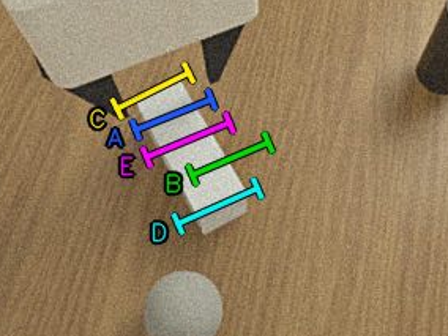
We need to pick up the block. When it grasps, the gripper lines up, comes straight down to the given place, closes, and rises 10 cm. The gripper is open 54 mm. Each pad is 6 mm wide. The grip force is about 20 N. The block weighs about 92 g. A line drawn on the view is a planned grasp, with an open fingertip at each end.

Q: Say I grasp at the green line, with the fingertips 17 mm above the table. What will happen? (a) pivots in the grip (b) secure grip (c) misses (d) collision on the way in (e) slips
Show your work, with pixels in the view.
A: Open fingertips: (192, 175) and (268, 142)
Way in: a finger hits the block at (190, 166).
Answer: d
